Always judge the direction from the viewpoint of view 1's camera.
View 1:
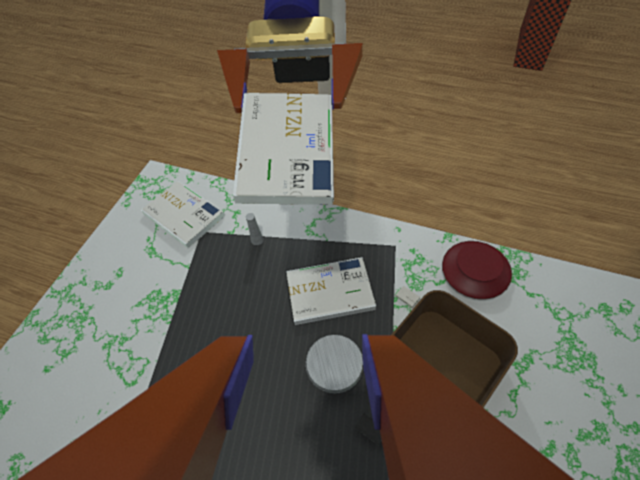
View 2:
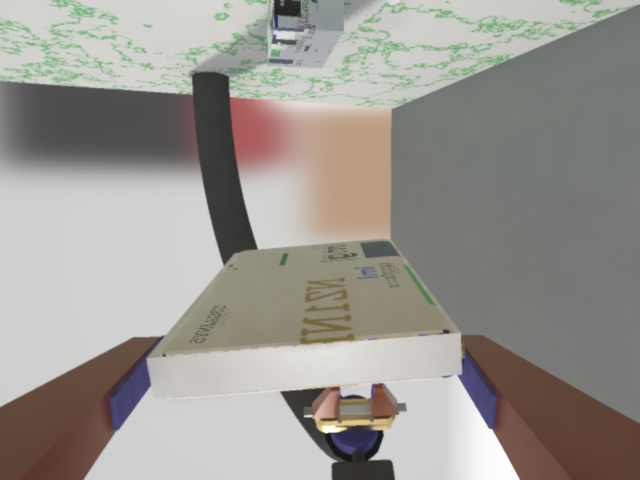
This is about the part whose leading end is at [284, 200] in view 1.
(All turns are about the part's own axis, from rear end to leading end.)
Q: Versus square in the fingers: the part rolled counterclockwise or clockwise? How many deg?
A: Clockwise, 5°
